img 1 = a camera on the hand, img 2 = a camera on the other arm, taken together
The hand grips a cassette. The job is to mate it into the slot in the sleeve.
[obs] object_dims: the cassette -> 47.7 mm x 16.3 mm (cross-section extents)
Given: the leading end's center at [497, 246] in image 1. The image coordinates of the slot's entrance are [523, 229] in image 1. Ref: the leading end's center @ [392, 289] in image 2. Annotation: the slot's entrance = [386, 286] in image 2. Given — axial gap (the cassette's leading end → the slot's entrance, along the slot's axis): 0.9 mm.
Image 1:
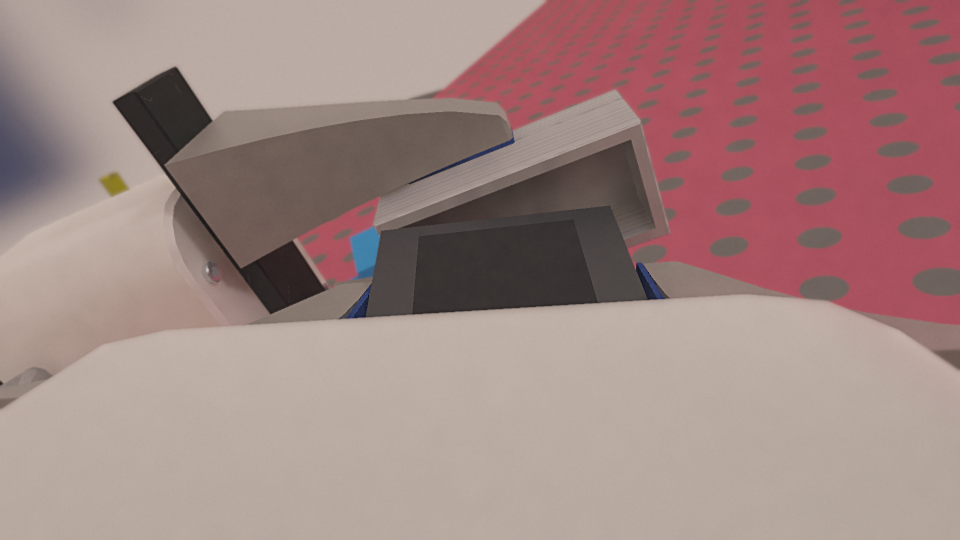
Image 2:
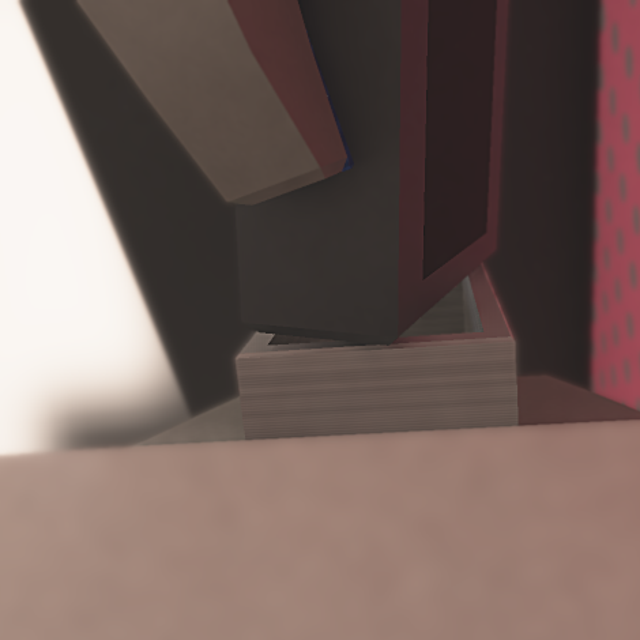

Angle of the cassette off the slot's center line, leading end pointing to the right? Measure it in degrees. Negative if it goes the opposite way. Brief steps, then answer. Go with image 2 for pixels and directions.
Leading end at [392, 289]
30 mm back along its center line: [395, 24]
If it were straight, that would be at [373, 26]
The difference has a component of 21.7 px to the right
At about 8.98 px/mm, that's 21.7 / 8.98 = 2.4 mm
Its back end leans asin(2.4 / 30) = 5° that way, so its leading end points to the left
Answer: -5
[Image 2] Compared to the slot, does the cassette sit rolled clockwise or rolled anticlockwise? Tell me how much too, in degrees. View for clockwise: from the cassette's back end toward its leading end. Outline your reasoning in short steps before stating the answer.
Across its leading end, its midline runs from [340, 285] to [447, 293]
Matched to the slot, that would run from [337, 288] to [449, 290]
So it's rolled about 16° clockwise
Answer: clockwise, 16 degrees
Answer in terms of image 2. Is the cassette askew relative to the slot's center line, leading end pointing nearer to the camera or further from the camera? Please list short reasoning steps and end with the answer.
If it were straight, the cassette would be seen about 79° from end-on
It's seen about 77° from end-on
Its back end leans 79 - 77 = 2° nearer to the camera, so its leading end points further from the camera
Answer: further
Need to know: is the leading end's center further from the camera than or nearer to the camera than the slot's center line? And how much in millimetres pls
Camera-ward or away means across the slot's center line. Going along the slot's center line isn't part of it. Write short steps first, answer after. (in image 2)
Image 2: leading end at [392, 289], slot at [386, 286]
Image 1: leading end at [497, 246], slot at [523, 229]
Let g be the gap along the axis, d the offset away from image 2's camera, and s the offset to the right in image 2
s ≈ 0.8 mm
In image 2 it looks -0.4 mm out along the axis: 0.98 g + 0.19 d = -0.4
In image 1 it looks -6.2 mm across the axis (right is positive): 0.97 d + 0.23 s = -6.2
Solving: g = 0.9 mm, d = -6.6 mm
Answer: nearer, 6.6 mm
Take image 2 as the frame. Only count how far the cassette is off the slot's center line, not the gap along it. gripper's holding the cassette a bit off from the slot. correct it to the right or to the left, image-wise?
to the left
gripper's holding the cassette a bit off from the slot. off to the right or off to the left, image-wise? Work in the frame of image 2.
to the right
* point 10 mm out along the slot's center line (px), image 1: [528, 253]
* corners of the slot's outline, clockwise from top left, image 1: [390, 231], [631, 139], [655, 228], [432, 307]
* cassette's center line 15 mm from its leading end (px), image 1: [502, 290]
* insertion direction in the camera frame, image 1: [-0.03, -0.53, 0.85]
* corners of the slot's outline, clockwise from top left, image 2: [327, 259], [460, 250], [484, 331], [267, 345]
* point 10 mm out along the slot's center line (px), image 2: [380, 209]
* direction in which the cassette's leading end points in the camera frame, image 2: [0.00, 0.95, 0.32]
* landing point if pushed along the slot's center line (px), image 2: [393, 296]
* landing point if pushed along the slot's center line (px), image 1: [497, 244]
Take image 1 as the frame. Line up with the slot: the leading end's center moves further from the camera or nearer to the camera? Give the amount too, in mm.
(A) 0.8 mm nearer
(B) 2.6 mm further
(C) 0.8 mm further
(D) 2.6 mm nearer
D
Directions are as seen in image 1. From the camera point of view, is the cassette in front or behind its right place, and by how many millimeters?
Behind, 2.6 mm
